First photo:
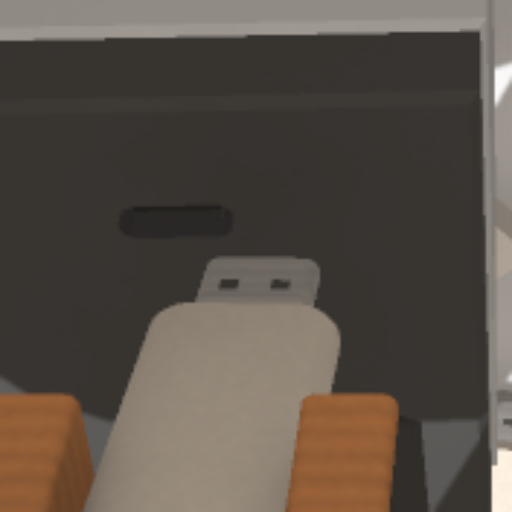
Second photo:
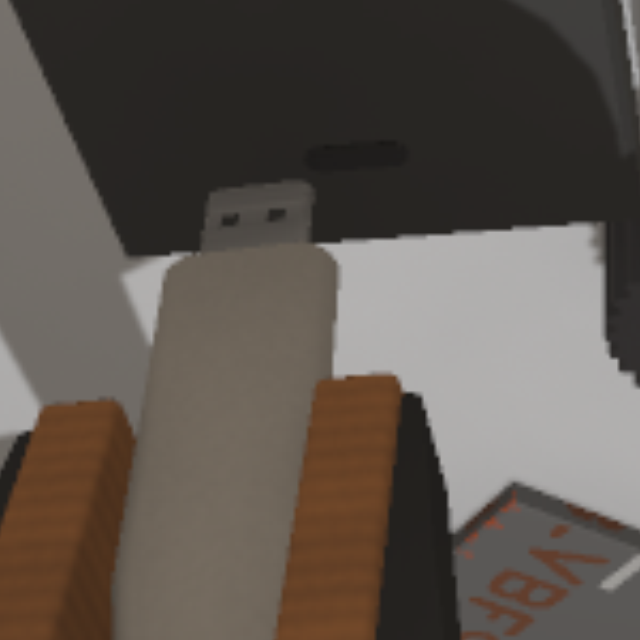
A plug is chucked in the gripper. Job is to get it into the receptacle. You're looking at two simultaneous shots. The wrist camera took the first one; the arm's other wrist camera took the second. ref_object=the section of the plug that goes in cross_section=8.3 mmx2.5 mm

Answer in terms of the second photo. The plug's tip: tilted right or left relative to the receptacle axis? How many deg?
Left, 5°
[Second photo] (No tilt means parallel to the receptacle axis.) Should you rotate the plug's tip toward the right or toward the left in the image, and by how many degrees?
Toward the right, 5°
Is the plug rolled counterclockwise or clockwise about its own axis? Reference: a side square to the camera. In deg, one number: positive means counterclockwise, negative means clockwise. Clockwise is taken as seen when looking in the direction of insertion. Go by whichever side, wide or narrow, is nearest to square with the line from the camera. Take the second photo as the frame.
+19
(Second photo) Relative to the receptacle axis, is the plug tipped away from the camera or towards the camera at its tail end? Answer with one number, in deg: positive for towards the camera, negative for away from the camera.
-3
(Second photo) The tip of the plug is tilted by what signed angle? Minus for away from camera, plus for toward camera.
+3°
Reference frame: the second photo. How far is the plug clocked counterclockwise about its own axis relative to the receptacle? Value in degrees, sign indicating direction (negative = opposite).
0
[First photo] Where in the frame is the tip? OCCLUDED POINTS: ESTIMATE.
(264, 269)
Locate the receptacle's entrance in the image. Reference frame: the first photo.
(176, 221)
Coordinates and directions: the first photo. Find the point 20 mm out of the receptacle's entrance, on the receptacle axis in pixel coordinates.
(127, 427)
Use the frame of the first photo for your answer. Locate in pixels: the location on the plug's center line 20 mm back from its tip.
(207, 469)
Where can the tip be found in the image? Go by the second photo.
(261, 192)
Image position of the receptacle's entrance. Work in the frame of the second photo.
(356, 156)
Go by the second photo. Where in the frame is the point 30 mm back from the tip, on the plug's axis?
(216, 570)
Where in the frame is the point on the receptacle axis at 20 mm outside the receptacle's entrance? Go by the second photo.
(321, 367)
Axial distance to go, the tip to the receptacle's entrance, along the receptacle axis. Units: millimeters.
4.1 mm
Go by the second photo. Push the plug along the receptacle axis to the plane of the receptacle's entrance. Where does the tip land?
(270, 153)
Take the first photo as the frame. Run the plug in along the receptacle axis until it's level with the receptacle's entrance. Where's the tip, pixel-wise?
(270, 231)
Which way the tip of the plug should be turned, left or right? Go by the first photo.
It should be turned to the left.
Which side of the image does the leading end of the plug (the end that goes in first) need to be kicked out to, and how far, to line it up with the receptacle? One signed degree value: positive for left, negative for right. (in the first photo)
4°
